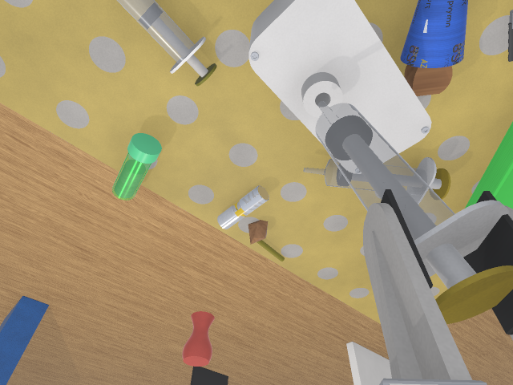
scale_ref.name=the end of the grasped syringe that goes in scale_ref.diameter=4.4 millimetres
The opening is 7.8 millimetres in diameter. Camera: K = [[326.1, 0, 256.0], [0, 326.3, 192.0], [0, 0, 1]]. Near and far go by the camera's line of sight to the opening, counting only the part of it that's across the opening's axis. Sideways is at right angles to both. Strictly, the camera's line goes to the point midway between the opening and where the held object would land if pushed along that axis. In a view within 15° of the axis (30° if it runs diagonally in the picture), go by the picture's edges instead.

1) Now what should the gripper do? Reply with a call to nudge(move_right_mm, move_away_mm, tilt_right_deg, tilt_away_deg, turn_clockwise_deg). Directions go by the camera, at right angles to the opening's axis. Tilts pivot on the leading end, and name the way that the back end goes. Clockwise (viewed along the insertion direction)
nudge(1.3, 2.2, -13, -7, 0)
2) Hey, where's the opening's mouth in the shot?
[322, 100]
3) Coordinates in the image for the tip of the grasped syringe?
[321, 104]
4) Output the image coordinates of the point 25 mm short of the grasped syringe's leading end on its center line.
[342, 131]
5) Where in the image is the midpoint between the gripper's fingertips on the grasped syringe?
[424, 215]
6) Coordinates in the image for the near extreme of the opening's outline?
[320, 93]
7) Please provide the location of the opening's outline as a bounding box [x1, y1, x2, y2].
[315, 92, 330, 107]
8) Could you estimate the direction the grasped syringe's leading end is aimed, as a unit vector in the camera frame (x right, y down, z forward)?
[-0.23, -0.66, 0.72]
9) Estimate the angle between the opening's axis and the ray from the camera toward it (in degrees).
27
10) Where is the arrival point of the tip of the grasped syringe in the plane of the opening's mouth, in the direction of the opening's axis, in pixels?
[319, 97]
